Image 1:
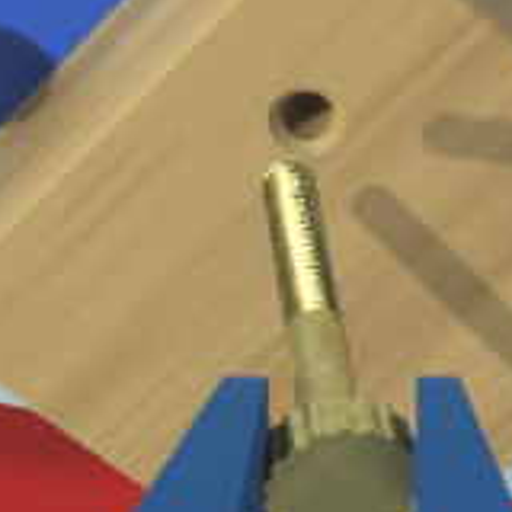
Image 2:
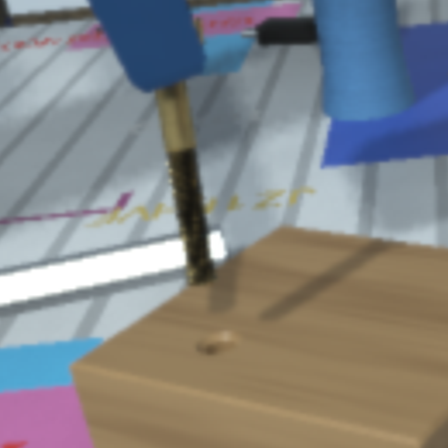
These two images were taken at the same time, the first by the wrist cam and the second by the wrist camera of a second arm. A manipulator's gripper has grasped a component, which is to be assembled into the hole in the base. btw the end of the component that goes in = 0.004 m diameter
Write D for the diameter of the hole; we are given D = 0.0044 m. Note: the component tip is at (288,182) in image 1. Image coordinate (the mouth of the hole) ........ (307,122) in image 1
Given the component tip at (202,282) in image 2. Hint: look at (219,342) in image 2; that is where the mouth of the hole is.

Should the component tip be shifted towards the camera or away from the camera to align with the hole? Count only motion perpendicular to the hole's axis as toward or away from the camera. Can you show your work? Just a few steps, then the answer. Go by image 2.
Image 2: leading end at (202,282), hole at (219,342)
Image 1: leading end at (288,182), hole at (307,122)
Let g be the gap along the axis, d the offset away from image 2's camera, and s the offset to the right in image 2
s ≈ -0.3 mm
In image 2 it looks 8.0 mm out along the axis: 0.89 g + 0.45 d = 8.0
In image 1 it looks -0.9 mm across the axis (right is positive): 0.99 d + 0.16 s = -0.9
Solving: g = 9.4 mm, d = -0.9 mm
Answer: away
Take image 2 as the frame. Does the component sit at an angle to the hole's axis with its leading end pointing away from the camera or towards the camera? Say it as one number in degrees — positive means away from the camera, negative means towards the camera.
-9
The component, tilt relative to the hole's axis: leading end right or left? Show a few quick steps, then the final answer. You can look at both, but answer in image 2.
Leading end at (202,282)
20 mm back along its center line: (176,125)
If it were straight, that would be at (167,132)
The difference has a component of 11.2 px right
At about 8.47 px/mm, that's 11.2 / 8.47 = 1.3 mm
Its rear end leans asin(1.3 / 20) = 4° that way, so its leading end points left
Answer: left
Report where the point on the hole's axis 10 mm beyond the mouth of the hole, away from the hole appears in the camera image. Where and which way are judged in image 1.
(299,190)
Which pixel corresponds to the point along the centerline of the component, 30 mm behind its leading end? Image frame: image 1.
(338,464)
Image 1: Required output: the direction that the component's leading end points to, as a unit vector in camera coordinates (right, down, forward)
[-0.17, -0.53, 0.83]
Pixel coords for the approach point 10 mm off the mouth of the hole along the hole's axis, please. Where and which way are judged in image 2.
(203,274)
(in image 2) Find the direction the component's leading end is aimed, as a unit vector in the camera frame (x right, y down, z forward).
[0.08, 0.94, 0.33]
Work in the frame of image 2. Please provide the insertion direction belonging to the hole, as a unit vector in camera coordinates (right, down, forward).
[0.09, 0.87, 0.49]
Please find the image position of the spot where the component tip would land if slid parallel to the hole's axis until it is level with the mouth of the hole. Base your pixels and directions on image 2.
(217,345)
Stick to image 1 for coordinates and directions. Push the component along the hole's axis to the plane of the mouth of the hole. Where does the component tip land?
(296,119)
